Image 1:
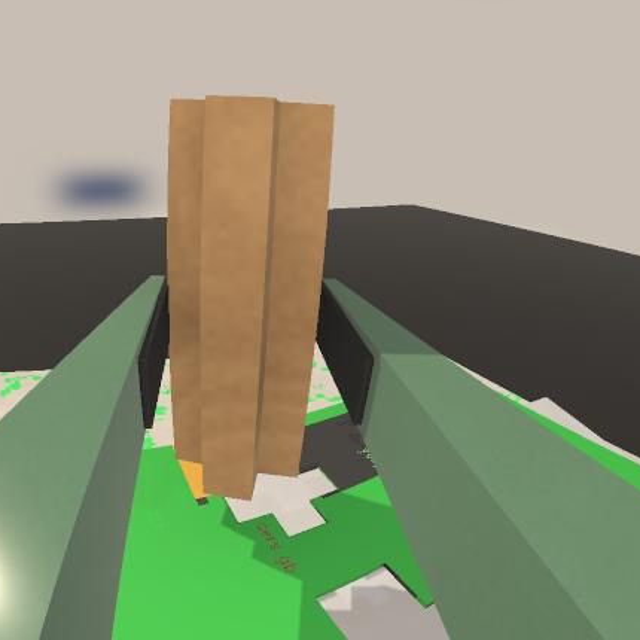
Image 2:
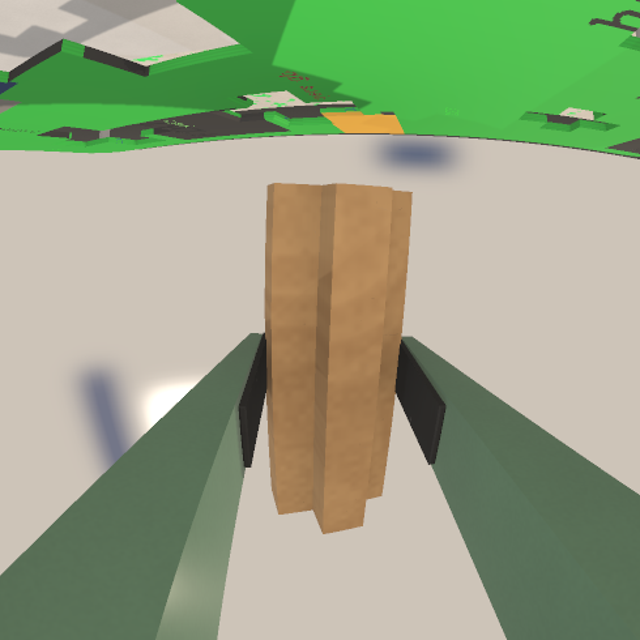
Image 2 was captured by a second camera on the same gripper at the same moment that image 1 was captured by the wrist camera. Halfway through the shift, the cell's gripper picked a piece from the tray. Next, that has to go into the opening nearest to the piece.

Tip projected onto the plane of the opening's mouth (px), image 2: (341, 111)
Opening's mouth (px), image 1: (282, 491)

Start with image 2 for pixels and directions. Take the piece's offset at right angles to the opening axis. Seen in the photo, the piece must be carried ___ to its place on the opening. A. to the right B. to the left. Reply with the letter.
B

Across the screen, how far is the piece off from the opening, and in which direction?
13.4 mm to the right
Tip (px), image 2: (339, 187)

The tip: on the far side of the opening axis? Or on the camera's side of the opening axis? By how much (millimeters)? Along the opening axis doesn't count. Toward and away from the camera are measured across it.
Camera's side, 1.9 mm
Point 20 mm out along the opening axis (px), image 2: (284, 190)
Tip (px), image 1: (239, 455)

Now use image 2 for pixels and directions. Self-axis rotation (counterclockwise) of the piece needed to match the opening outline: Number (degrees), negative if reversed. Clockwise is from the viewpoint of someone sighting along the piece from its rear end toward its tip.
33
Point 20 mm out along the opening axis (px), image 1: (285, 446)
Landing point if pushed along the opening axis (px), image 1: (239, 497)

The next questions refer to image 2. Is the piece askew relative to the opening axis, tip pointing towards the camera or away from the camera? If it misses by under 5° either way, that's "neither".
neither

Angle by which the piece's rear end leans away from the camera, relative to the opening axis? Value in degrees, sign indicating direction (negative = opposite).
-1
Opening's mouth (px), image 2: (287, 111)
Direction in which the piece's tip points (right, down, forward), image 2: [0.05, -0.99, -0.15]

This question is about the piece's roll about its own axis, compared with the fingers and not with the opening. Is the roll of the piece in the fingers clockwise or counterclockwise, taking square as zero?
Clockwise

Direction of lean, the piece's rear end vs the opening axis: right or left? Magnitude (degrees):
Left, 1°
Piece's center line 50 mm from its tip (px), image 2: (330, 378)
